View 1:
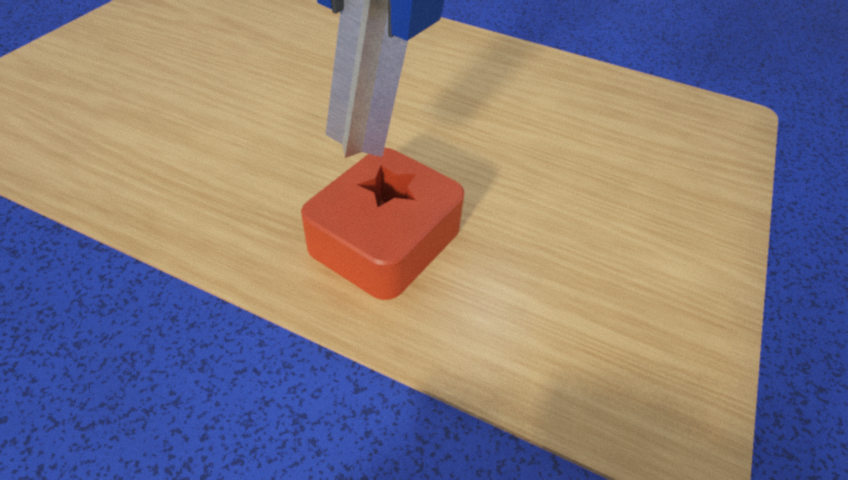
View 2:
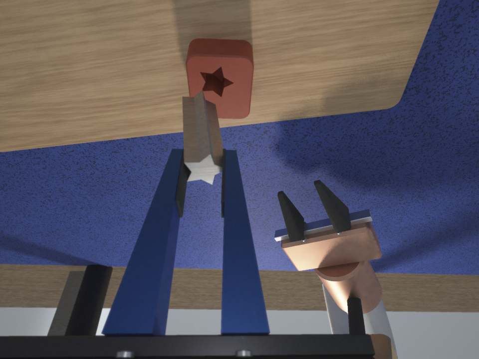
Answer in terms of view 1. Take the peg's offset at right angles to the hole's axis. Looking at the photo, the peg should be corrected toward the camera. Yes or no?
Yes
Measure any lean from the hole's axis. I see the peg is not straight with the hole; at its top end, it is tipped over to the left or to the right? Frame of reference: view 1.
It is tipped to the right.
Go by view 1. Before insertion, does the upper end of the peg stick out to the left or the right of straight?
right
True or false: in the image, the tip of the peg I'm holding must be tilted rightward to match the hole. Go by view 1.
True
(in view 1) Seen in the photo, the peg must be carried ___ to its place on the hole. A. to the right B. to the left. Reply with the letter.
A
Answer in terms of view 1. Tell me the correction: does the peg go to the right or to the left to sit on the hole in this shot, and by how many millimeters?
To the right, 10.5 millimeters
